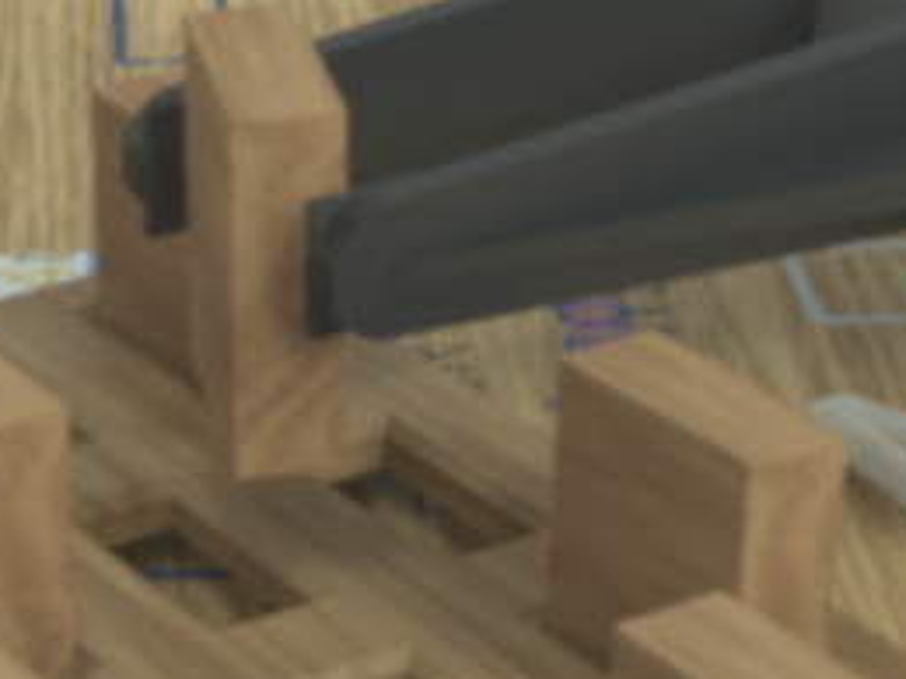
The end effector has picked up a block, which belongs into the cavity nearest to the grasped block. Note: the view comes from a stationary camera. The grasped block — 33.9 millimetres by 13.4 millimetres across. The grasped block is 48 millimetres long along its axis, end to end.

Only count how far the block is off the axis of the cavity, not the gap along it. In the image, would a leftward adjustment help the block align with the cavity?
Yes
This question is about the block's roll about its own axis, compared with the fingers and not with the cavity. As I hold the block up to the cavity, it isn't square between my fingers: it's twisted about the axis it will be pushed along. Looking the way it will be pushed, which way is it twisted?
Clockwise
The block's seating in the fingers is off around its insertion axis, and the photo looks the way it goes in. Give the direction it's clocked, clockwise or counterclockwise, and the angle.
clockwise, 22°
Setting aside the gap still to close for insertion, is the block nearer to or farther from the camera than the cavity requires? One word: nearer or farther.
farther
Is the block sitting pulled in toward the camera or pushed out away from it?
Pushed out away from the camera, 8 mm.
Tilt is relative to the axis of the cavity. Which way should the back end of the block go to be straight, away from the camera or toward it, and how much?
Away from the camera, 3 degrees.
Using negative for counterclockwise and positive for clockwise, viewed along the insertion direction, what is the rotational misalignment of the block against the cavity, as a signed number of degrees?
+22°
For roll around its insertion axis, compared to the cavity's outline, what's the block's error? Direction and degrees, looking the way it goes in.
Clockwise 22°
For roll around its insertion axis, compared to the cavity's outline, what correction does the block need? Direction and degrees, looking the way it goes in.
Counterclockwise 22°
